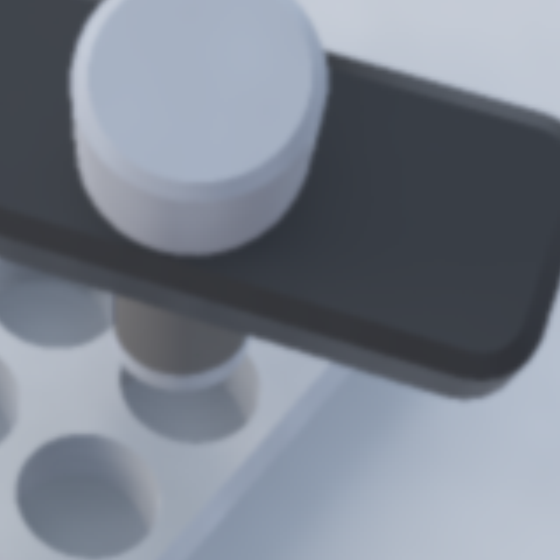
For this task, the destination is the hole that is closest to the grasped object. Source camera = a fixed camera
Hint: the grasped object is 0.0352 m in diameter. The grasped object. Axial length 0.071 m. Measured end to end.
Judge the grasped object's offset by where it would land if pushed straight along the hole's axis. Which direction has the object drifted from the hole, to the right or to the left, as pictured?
It has drifted to the left.
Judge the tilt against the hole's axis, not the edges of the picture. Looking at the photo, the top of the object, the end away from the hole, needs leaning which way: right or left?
right
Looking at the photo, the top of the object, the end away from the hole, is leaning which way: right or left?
left
